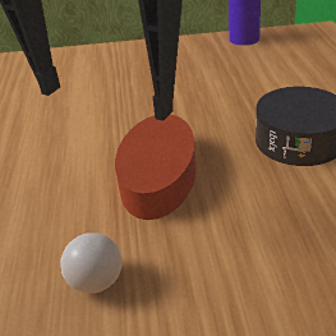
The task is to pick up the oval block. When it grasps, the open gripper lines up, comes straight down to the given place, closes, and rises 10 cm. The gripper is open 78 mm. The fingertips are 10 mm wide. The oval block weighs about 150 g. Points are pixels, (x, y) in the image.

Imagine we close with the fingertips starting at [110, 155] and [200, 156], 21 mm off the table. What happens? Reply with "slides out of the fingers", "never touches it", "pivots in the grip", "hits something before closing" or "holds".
holds
